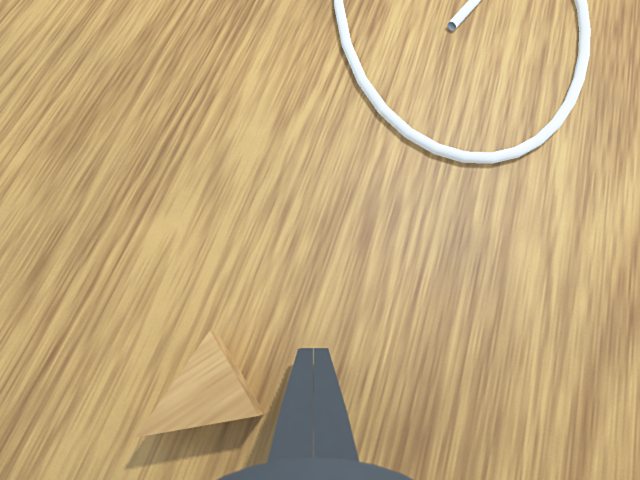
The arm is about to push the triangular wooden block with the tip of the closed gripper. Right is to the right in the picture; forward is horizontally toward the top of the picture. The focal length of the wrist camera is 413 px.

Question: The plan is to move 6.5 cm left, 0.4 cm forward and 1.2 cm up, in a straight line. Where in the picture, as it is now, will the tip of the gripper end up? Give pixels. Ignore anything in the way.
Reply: (155, 344)

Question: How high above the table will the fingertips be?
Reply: 1.8 cm

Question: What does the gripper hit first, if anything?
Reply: The triangular wooden block
